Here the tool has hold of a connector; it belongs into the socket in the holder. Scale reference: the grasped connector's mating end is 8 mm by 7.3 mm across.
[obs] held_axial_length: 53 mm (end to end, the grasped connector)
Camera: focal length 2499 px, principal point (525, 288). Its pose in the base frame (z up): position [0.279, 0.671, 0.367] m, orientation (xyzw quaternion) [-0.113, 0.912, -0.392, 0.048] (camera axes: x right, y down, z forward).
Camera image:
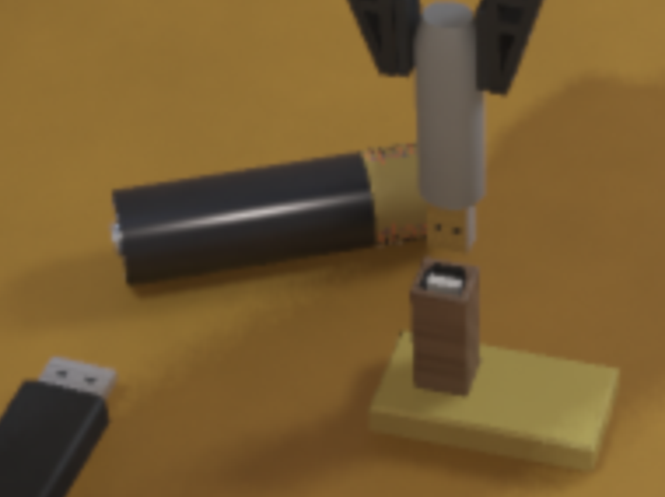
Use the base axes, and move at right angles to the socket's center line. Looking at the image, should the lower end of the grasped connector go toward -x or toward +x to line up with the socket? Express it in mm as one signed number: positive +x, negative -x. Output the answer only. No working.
2.0

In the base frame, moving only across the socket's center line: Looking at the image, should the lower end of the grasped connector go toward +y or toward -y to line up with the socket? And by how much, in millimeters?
0.2 mm -y

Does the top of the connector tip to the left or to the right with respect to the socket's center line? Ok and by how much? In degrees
0°

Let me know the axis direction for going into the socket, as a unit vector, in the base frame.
[0.00, 0.00, -1.00]

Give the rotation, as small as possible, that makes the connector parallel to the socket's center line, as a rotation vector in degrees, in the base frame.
[0, 0, 0]

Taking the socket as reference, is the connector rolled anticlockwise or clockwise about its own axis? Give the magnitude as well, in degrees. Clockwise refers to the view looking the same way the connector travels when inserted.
Unclear from this view: probably between 16° clockwise and 14° anticlockwise. A closer look or another angle would help.

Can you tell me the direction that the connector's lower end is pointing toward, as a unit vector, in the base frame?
[0.00, 0.01, -1.00]
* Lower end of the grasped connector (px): (453, 238)
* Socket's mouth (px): (444, 278)
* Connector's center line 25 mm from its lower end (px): (450, 138)
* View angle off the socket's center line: 47°
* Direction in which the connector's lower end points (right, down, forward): [0.00, 0.73, 0.68]
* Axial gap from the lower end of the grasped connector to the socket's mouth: 11.0 mm
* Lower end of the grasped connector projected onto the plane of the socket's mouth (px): (454, 280)
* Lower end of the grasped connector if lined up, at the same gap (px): (443, 236)
